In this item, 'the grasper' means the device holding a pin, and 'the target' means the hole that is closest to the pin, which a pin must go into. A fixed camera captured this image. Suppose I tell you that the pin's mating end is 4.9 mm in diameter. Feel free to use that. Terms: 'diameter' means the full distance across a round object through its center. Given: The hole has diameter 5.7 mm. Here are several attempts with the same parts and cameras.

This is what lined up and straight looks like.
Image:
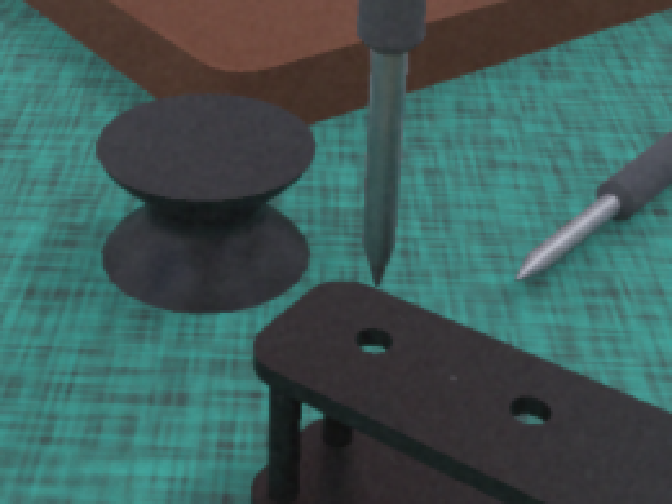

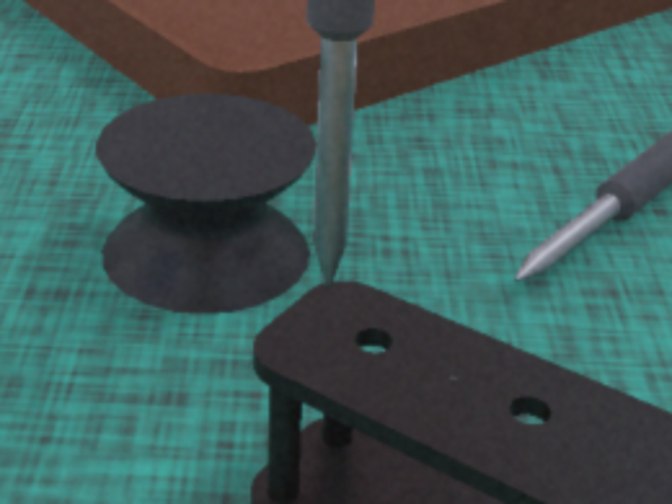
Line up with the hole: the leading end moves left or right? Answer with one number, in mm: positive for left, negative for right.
-7.0

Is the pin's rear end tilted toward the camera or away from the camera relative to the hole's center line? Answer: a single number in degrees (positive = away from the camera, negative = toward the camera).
6

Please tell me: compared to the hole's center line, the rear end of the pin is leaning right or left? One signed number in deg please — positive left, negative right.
0

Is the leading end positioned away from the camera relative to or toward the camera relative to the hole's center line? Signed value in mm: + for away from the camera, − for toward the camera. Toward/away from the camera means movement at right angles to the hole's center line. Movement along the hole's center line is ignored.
-3.5

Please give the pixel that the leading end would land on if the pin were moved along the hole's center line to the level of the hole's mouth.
[325, 351]

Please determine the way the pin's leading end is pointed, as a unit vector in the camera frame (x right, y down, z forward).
[-0.03, 0.97, 0.23]

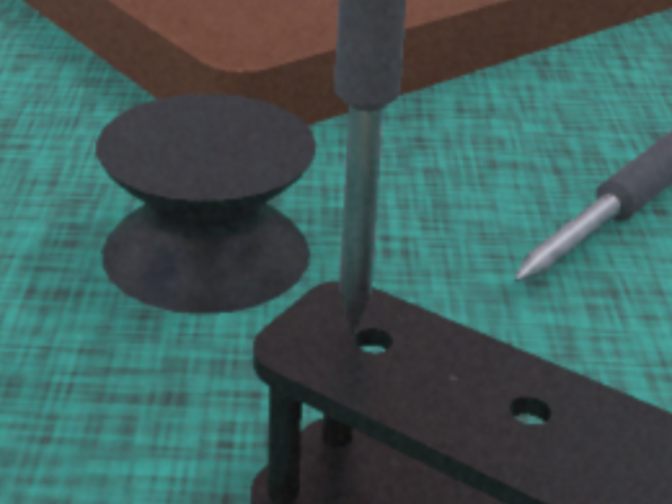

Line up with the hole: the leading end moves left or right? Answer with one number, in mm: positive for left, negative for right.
-3.1

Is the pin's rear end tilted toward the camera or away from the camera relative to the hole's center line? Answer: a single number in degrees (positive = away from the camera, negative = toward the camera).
0

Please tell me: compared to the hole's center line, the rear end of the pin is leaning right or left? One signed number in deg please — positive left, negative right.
-1

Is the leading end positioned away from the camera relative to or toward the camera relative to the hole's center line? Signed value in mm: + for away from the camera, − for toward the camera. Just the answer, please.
1.4

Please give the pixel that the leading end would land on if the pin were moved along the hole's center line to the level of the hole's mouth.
[353, 332]

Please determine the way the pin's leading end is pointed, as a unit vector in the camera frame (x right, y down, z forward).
[-0.03, 0.94, 0.33]

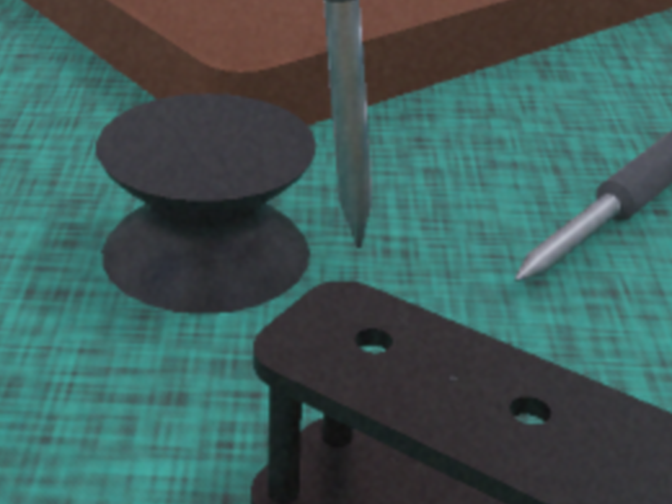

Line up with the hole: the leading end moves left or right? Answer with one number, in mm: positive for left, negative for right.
-2.8

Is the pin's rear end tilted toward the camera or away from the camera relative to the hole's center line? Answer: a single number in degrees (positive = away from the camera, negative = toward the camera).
5

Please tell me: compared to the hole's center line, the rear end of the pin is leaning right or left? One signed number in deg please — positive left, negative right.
6

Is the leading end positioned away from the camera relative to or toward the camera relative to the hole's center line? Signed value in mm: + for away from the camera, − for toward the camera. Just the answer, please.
0.6

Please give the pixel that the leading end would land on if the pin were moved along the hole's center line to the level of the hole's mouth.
[354, 336]

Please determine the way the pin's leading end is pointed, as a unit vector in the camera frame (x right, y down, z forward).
[0.08, 0.97, 0.23]

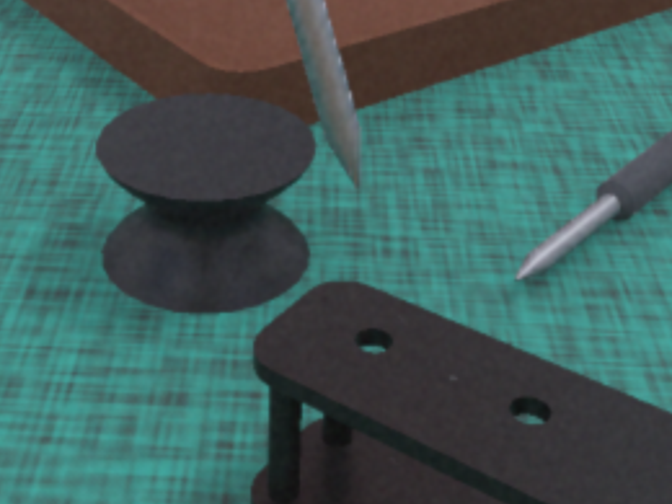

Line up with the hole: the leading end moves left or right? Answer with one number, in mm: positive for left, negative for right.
-3.3

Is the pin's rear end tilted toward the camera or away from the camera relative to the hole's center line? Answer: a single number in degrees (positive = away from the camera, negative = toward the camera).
13

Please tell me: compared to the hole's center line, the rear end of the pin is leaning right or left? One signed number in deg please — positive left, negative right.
18

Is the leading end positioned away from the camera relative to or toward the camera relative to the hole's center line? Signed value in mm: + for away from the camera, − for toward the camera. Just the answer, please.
-7.8

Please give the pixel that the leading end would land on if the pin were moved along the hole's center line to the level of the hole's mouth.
[349, 372]

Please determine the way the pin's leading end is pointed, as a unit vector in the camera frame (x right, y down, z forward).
[0.27, 0.96, 0.09]
